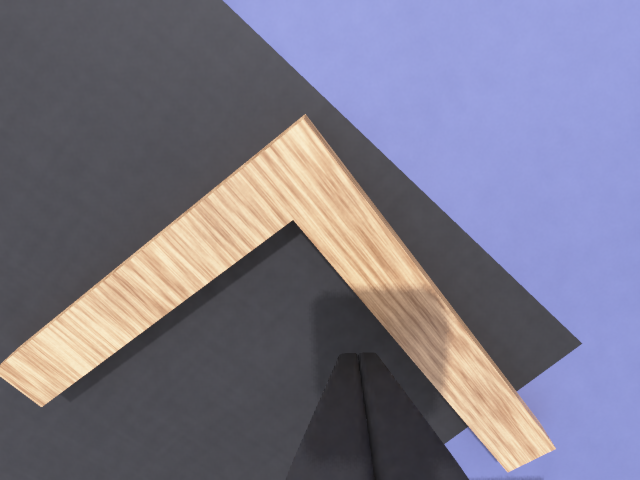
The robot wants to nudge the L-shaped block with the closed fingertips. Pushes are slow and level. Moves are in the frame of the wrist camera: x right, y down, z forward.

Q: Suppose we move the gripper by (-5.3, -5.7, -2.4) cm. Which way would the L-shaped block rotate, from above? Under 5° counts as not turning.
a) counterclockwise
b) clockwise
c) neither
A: c

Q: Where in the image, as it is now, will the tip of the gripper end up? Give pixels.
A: (177, 185)
